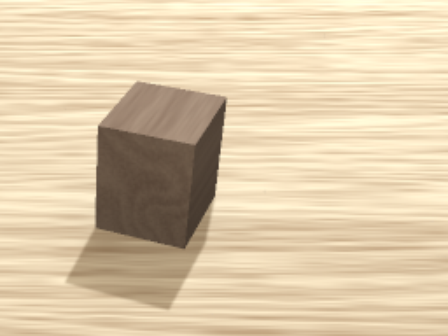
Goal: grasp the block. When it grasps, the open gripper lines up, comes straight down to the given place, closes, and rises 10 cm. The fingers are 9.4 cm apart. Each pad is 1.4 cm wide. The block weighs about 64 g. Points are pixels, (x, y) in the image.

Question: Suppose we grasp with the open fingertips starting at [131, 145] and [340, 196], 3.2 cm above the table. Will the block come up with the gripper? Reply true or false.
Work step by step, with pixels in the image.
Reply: Way in: a finger hits the block at [138, 99].
Answer: false
